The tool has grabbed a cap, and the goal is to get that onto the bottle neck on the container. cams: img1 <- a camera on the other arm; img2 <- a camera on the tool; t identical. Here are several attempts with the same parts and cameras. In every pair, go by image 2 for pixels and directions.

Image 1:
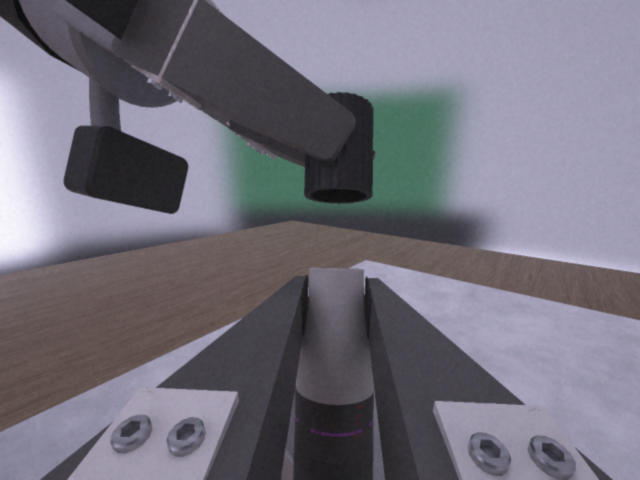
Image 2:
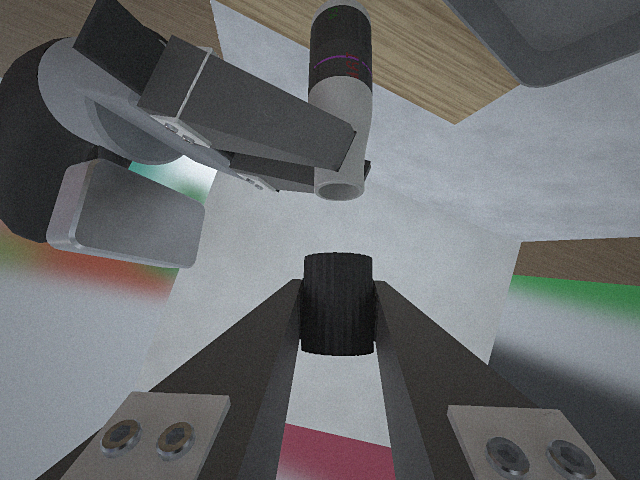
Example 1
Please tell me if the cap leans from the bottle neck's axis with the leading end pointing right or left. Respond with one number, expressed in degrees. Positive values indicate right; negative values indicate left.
0

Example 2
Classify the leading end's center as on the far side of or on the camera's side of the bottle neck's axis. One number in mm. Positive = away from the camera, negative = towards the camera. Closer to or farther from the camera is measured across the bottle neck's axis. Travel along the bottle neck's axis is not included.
0

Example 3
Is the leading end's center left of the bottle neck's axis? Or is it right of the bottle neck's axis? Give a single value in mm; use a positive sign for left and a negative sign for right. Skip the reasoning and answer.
0

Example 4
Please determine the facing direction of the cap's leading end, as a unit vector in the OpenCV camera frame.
[0.02, -0.98, 0.22]

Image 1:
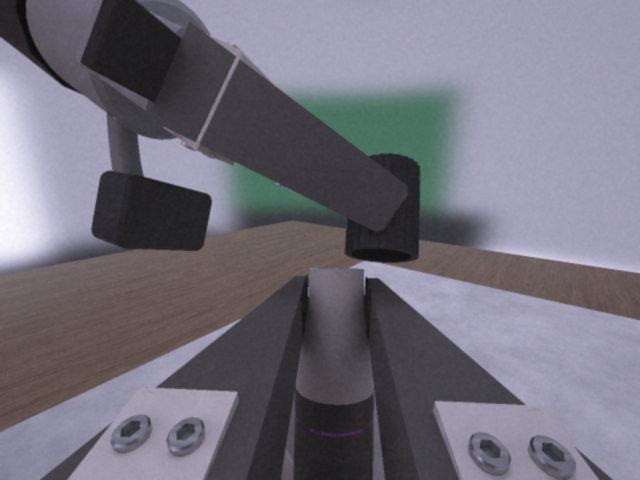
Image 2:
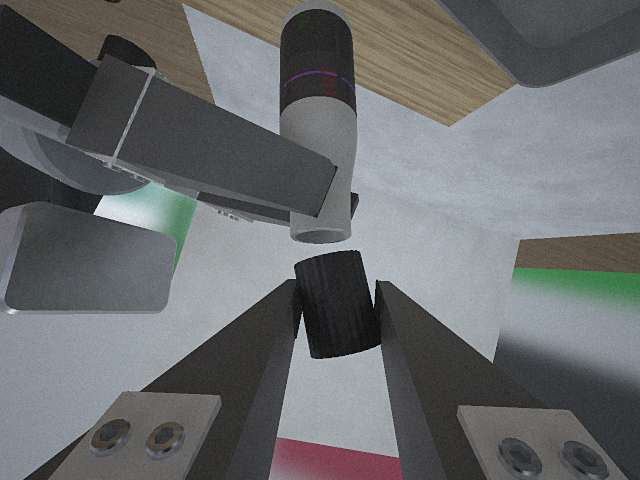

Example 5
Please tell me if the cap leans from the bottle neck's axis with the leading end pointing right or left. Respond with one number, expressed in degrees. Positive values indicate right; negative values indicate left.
-10

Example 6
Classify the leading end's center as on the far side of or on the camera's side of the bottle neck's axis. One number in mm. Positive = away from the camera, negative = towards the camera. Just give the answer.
15

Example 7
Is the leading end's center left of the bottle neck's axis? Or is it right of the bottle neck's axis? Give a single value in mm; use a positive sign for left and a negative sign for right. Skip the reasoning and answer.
-2

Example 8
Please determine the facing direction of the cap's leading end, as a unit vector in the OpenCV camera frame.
[-0.20, -0.95, 0.22]

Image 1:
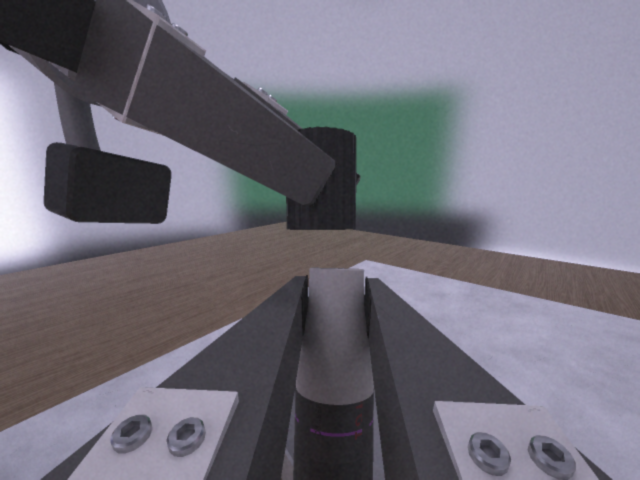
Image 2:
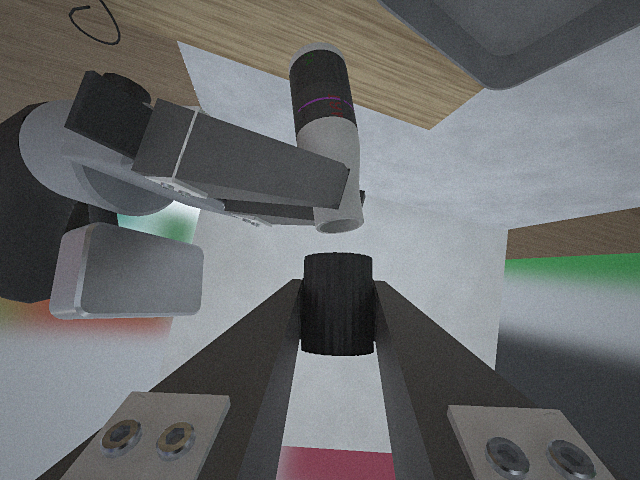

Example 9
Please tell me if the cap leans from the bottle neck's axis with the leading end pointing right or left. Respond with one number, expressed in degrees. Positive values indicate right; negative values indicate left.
8

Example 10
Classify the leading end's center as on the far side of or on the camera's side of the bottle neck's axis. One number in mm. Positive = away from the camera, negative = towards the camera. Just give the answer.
-5

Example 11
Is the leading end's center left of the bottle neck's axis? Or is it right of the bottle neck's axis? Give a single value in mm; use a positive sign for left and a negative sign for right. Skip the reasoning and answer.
2

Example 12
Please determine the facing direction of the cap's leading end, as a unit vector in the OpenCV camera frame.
[0.02, -0.98, 0.22]

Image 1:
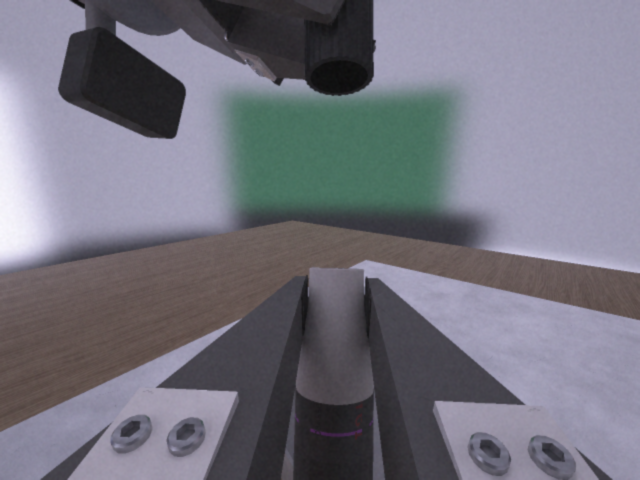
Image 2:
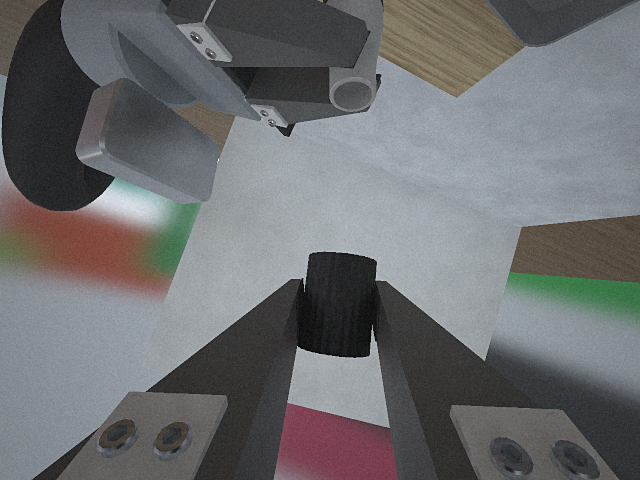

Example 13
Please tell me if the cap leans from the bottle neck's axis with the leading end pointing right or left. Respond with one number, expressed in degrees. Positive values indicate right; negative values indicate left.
5

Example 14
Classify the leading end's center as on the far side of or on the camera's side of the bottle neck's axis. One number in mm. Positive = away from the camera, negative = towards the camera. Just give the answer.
1

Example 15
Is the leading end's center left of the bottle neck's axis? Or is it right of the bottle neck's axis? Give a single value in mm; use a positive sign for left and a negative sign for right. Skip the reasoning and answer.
4

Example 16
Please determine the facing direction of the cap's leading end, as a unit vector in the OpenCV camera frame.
[0.12, -0.97, 0.21]

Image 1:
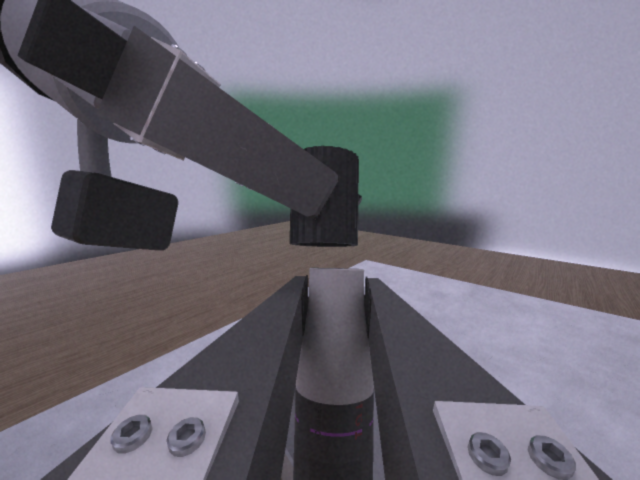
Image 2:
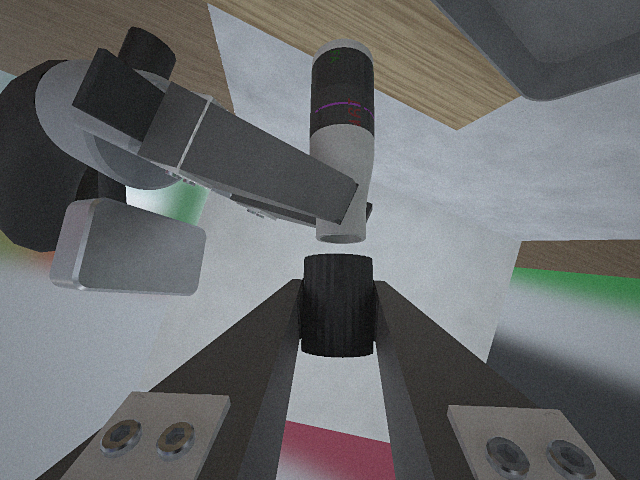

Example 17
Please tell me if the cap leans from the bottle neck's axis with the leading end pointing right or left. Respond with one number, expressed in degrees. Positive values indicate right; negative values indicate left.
0

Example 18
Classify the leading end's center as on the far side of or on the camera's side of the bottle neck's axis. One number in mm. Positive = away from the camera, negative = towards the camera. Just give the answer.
-5

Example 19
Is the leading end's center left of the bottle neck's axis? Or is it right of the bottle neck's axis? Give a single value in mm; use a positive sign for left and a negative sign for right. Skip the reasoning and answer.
1

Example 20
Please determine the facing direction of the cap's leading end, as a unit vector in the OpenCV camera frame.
[0.02, -0.98, 0.19]

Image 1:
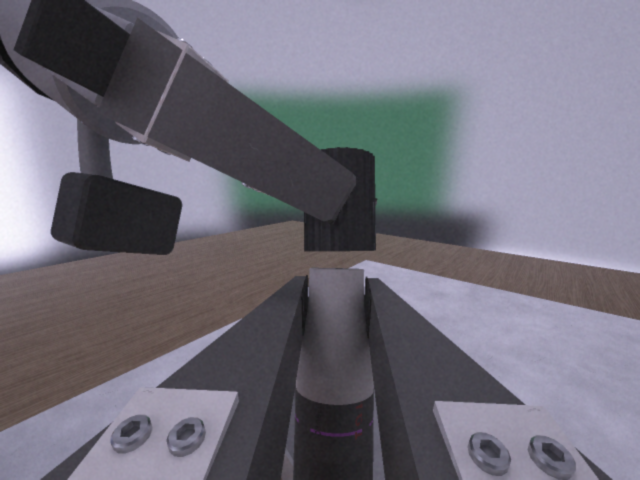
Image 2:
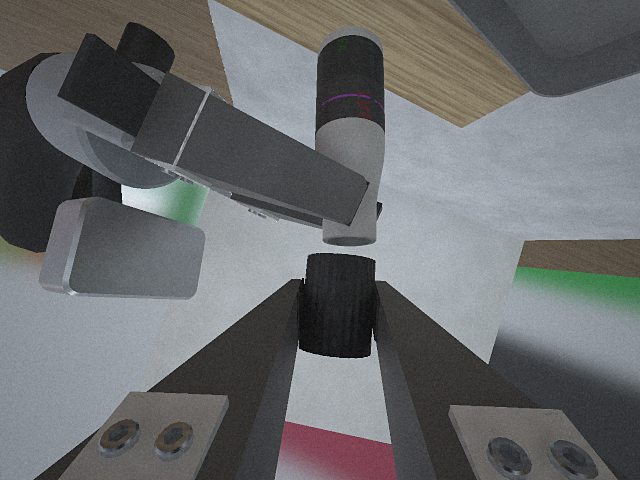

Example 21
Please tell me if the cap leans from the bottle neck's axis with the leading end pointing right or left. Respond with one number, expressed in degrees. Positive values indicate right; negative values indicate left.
4

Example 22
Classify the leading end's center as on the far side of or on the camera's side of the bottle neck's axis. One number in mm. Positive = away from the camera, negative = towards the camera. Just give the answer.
2

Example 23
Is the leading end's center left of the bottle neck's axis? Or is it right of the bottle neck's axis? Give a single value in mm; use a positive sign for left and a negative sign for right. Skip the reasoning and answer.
3

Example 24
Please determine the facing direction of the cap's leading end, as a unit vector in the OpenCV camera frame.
[0.09, -0.98, 0.19]
